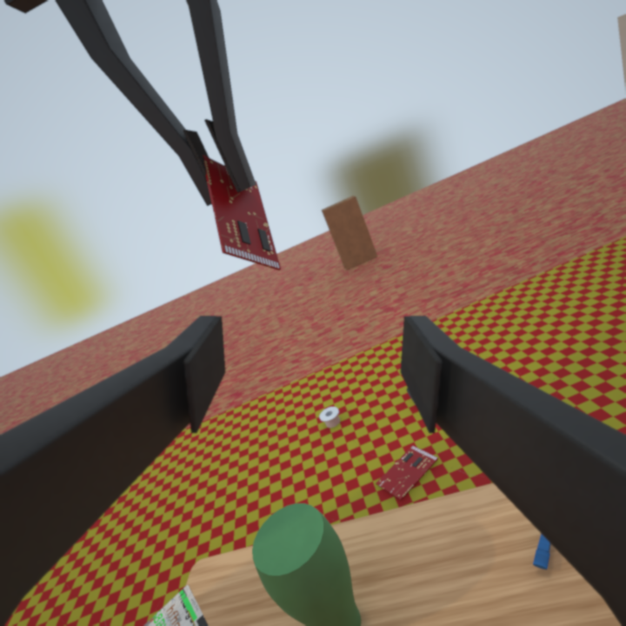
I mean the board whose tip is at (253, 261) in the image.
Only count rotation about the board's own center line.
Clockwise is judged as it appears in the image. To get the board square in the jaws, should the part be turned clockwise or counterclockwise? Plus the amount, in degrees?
26° clockwise

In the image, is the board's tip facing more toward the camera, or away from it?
Toward
